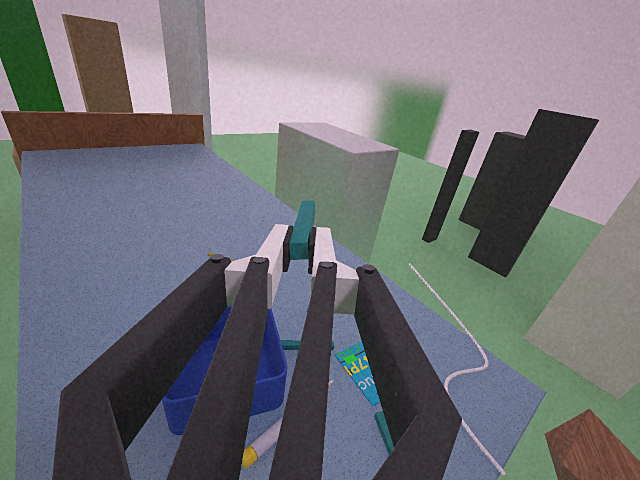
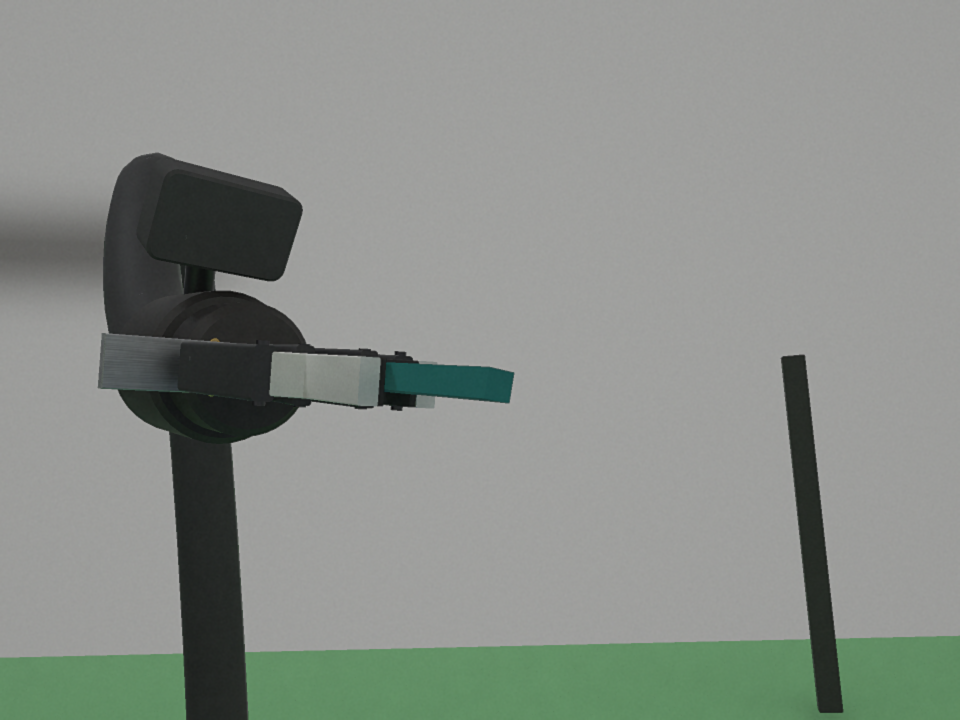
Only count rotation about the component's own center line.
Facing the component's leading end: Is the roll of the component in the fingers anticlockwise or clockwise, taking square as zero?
clockwise

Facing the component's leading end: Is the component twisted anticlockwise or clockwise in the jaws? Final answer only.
clockwise
